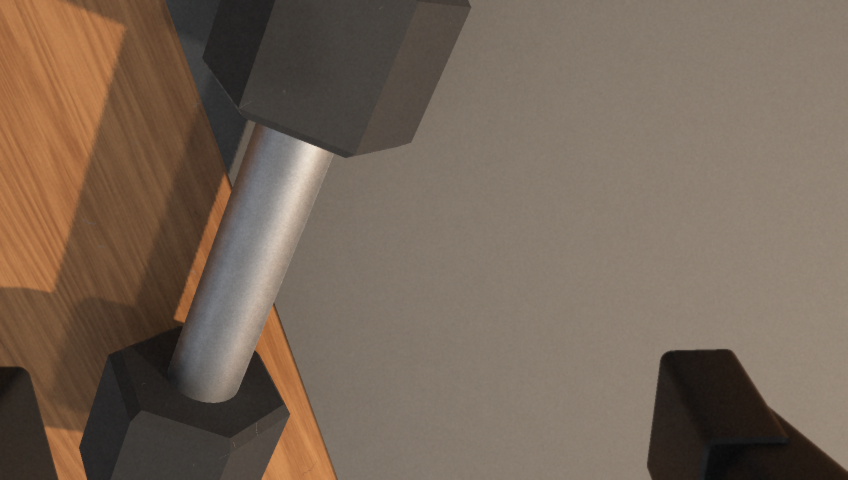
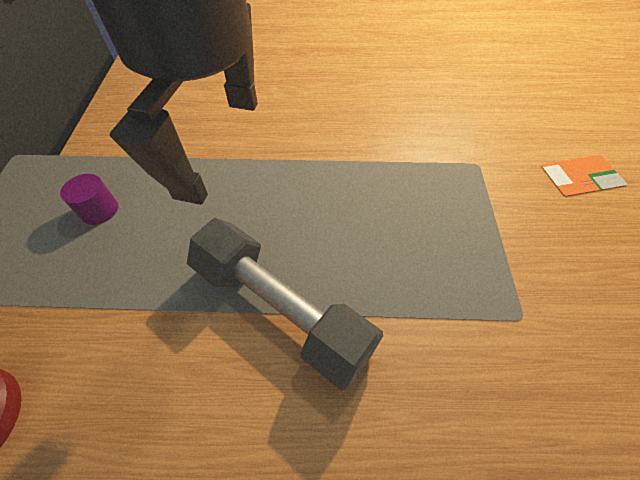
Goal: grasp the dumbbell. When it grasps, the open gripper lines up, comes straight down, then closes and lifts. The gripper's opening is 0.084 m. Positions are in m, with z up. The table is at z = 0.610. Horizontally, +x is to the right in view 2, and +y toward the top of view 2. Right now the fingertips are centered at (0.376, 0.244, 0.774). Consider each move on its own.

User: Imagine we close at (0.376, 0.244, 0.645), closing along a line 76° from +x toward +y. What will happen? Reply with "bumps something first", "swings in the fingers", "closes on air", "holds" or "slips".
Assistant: slips

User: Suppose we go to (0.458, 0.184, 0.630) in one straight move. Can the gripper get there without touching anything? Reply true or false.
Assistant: false

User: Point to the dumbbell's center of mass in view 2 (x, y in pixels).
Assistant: (278, 295)

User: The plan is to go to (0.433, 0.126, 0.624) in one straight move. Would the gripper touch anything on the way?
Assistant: Yes.

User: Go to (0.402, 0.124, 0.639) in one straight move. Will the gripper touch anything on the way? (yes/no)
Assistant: yes
